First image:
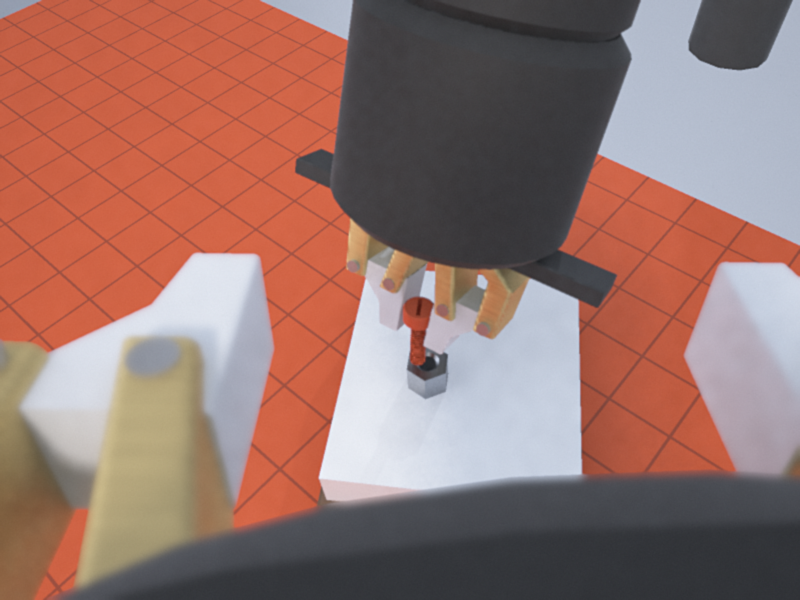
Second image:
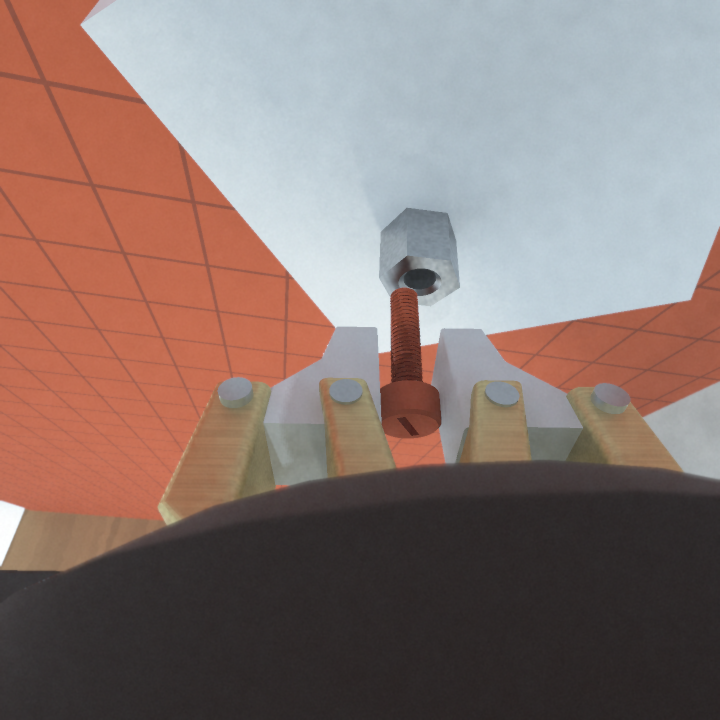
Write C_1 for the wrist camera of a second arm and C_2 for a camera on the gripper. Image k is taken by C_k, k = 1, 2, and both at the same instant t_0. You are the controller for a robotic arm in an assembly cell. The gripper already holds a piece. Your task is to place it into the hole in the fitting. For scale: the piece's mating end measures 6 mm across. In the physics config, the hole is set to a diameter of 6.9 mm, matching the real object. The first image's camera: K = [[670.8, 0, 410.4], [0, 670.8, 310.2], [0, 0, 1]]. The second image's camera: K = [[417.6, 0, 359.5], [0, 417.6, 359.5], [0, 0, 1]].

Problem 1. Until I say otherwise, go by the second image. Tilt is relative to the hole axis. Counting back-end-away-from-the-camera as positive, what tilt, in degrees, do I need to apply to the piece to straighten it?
4.2 degrees
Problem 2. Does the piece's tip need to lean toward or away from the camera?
It needs to lean toward the camera.
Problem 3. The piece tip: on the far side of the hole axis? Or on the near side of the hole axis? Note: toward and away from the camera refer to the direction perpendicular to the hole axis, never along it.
Far side
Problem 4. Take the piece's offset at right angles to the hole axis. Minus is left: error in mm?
-3 mm
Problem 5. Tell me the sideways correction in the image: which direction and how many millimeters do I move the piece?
Right, 3 mm
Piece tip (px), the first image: (417,359)
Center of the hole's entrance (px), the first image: (427,362)
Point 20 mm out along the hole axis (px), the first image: (426,331)
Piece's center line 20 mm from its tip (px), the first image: (418,325)
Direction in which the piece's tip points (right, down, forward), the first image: [-0.01, 0.66, 0.75]
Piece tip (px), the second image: (403,296)
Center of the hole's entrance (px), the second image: (419,282)
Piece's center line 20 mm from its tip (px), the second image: (406,376)
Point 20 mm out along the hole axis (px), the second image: (421,366)
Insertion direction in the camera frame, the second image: [0.05, -0.87, 0.49]
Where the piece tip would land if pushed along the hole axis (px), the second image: (403,288)
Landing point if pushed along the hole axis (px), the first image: (417,362)
